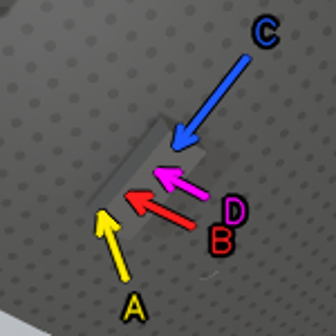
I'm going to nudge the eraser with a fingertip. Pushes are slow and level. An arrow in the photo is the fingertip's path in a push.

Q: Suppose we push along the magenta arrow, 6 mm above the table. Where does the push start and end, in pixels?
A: From (205, 196) to (158, 172)

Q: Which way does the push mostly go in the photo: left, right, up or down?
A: left

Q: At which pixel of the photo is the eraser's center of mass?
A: (145, 180)

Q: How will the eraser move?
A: It slides, and turns counterclockwise by about 30° (seen from above).
